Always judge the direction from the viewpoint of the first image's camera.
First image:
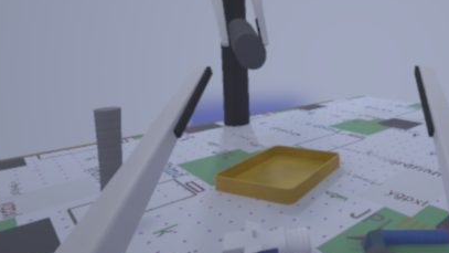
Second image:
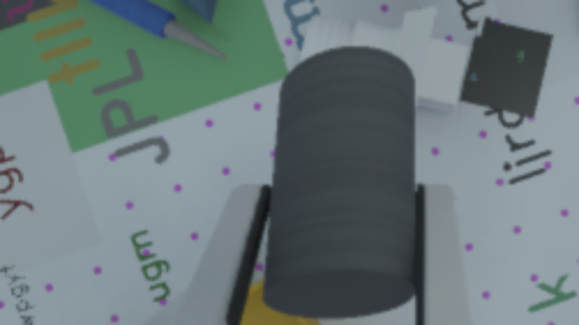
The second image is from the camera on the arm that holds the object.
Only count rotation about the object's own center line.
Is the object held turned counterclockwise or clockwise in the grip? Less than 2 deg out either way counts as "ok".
counterclockwise

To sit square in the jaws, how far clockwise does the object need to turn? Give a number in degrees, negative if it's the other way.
24
